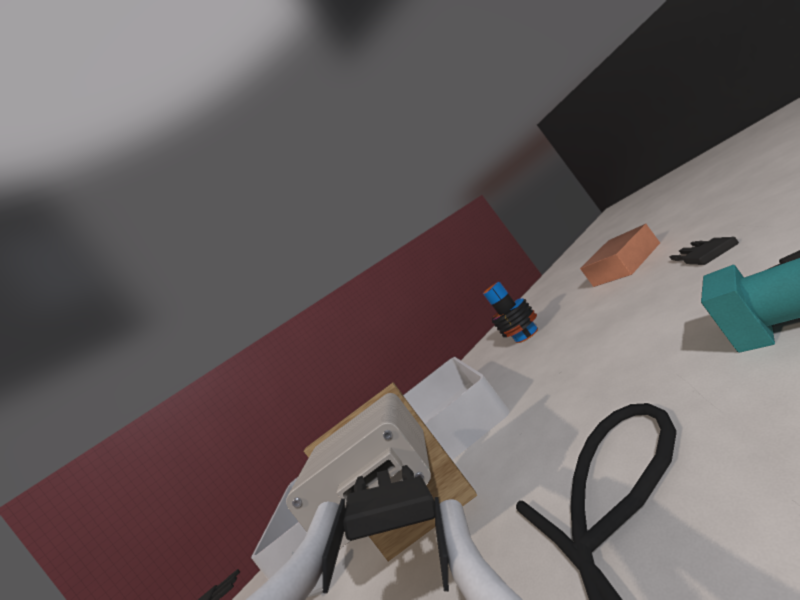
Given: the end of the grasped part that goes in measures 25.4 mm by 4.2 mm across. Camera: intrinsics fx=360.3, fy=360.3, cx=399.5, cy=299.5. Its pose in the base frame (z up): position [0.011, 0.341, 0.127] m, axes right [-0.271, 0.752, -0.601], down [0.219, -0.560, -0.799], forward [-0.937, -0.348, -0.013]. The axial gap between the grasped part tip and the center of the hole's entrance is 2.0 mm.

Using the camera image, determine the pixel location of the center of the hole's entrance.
[369, 481]

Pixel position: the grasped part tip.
[383, 475]

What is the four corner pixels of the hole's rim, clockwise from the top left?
[341, 493], [389, 458], [396, 468], [349, 504]

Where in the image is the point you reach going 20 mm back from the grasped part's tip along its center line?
[385, 489]

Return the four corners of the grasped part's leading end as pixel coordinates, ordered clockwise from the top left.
[357, 476], [407, 464], [409, 474], [358, 486]

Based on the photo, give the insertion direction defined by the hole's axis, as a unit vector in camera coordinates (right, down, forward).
[0.00, -0.02, 1.00]

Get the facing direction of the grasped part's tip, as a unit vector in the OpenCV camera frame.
[-0.09, 0.20, 0.98]

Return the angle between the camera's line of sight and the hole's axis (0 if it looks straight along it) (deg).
28

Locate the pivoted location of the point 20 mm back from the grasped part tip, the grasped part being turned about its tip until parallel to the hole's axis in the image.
[380, 501]

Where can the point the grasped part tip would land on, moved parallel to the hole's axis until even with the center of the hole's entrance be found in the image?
[383, 473]

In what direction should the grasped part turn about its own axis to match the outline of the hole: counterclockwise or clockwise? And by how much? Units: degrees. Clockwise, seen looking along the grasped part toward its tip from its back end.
26 deg counterclockwise

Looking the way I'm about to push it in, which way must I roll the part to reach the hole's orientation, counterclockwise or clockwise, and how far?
Counterclockwise, 26°.

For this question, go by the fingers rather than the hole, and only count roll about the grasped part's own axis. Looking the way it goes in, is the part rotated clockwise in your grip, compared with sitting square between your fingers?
No

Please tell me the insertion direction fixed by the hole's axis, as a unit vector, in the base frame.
[-0.94, -0.34, 0.00]

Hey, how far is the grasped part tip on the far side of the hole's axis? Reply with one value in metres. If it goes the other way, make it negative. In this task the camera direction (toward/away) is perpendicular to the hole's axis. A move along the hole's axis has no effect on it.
-0.0044

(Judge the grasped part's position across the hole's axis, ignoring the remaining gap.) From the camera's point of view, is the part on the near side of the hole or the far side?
The near side.

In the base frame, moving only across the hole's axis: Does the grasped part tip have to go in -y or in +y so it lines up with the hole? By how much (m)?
0.0070 m -y

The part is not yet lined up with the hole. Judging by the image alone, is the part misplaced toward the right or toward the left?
Toward the right

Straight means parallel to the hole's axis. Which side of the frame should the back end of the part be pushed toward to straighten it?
Left

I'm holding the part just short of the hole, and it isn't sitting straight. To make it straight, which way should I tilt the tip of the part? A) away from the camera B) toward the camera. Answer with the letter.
B

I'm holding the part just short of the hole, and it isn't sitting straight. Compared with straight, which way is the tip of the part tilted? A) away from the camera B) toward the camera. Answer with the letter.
A

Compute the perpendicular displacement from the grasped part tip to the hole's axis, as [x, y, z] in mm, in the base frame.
[2.5, -7.0, 1.0]
